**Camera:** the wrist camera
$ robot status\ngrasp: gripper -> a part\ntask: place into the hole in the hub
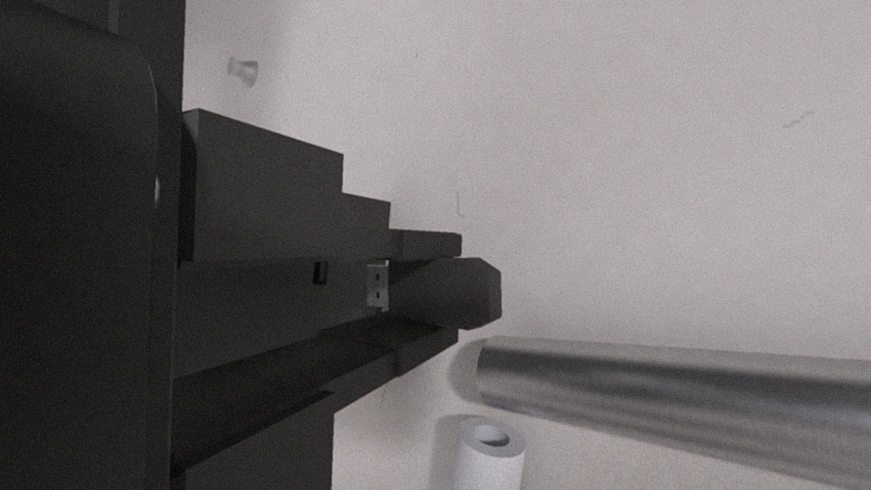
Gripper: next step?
Swing the part's back end 4 degrees down in the image and 2 degrees away from the camera, pivoting on its tip. Turn it 3 degrees clockwise, as seen from its back end. Move the part 2.8 mm up in the image and 9.2 mm towards the camera. Then push it straight in.
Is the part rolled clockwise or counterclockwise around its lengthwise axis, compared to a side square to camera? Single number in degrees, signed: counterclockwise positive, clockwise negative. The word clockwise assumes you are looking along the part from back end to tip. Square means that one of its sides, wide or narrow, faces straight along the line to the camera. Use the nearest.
8
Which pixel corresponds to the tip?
[372, 284]
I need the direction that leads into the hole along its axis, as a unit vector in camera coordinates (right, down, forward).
[-0.73, -0.03, 0.68]
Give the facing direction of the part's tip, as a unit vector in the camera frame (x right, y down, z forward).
[-0.72, 0.04, 0.69]
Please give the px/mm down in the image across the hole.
3.1
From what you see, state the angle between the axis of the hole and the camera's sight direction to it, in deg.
30 degrees
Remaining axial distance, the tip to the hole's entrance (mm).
16.1 mm
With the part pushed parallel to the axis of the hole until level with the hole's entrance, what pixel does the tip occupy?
[343, 279]
